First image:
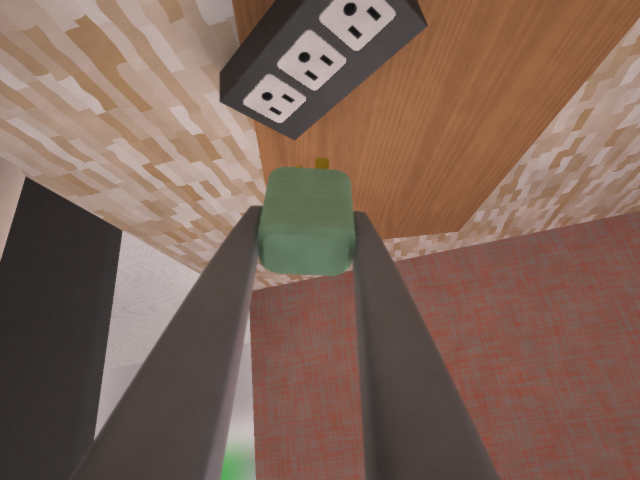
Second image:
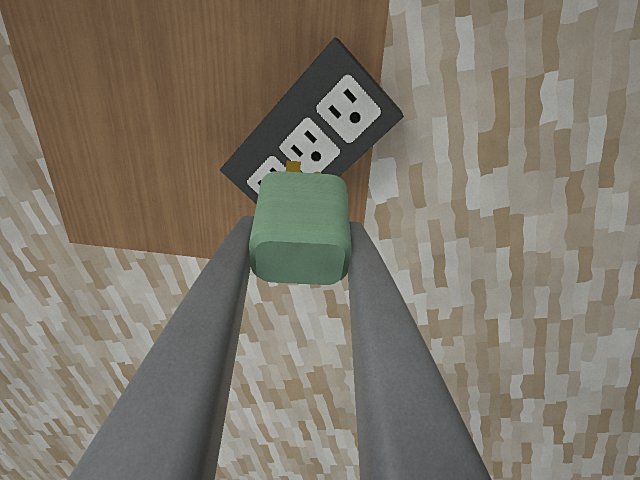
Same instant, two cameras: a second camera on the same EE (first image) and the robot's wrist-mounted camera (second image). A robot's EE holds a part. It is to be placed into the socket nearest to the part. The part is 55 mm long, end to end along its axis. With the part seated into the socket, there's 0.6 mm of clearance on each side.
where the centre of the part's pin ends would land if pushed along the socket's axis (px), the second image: (323, 142)
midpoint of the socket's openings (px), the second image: (309, 149)
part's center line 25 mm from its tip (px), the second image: (302, 209)
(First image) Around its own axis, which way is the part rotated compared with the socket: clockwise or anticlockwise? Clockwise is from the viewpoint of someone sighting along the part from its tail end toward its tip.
anticlockwise
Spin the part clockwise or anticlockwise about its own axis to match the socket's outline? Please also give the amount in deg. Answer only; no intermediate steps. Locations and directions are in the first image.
39° clockwise
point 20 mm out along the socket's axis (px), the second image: (304, 157)
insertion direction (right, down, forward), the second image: [0.14, -0.45, 0.88]
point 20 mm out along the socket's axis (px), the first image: (316, 88)
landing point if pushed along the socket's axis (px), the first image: (296, 71)
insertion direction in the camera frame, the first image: [-0.13, -0.88, 0.45]
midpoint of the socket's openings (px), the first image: (312, 63)
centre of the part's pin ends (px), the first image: (310, 169)
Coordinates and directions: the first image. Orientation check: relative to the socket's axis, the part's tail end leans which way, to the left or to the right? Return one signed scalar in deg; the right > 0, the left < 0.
-6
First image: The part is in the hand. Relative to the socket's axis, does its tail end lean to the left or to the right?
left
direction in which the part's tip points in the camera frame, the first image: [0.00, -0.71, 0.71]
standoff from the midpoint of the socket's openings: 68 mm
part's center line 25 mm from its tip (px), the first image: (308, 203)
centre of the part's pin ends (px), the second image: (304, 174)
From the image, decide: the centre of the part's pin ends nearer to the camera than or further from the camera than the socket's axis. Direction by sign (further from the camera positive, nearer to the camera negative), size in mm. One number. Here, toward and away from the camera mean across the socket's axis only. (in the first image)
4
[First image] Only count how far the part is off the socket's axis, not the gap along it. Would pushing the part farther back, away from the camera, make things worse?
Yes
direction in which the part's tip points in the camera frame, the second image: [0.00, -0.71, 0.71]
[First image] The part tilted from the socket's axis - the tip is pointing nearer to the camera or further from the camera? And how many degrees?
19° further
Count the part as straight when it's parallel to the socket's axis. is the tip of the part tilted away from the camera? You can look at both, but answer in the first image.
yes
